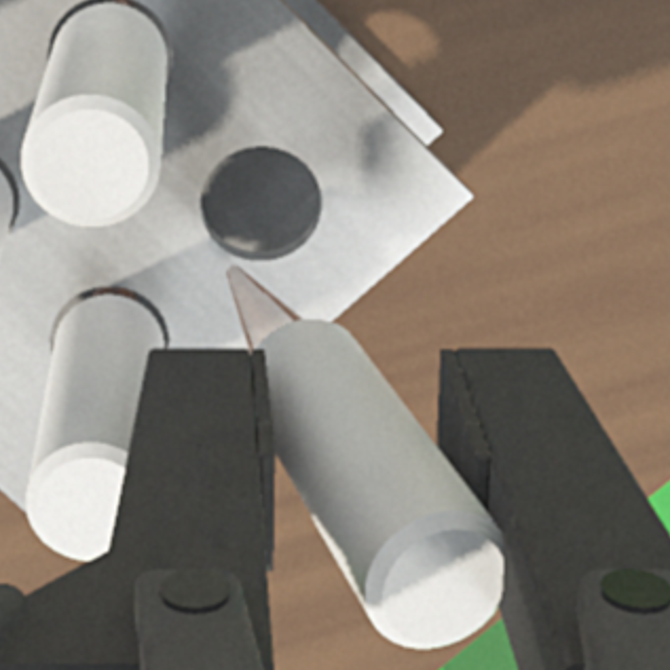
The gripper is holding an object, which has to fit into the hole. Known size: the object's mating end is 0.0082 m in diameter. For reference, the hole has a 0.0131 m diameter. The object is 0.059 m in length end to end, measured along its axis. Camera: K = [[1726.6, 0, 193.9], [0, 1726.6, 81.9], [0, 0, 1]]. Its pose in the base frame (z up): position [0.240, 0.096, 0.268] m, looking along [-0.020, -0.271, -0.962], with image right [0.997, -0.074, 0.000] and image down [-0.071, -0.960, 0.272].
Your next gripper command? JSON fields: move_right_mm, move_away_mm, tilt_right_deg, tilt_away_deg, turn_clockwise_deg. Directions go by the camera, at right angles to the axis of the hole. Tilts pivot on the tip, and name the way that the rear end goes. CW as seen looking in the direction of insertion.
{"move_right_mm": 3.5, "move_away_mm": -6.3, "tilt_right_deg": -14, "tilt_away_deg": -3, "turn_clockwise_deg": 0}
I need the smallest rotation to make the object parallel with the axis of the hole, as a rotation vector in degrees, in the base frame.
[-3, -14, 0]
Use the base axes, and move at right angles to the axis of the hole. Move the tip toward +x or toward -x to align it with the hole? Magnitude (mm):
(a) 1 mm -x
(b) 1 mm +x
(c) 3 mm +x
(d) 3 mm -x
c
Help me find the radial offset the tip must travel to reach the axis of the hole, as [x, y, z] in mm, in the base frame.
[3.4, 6.3, 0.0]
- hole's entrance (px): [261, 204]
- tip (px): [233, 272]
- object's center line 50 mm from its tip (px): [401, 523]
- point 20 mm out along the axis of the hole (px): [268, 275]
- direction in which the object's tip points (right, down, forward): [-0.25, -0.30, 0.92]
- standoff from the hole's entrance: 3 mm
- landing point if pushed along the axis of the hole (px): [233, 262]
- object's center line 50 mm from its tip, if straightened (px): [247, 514]
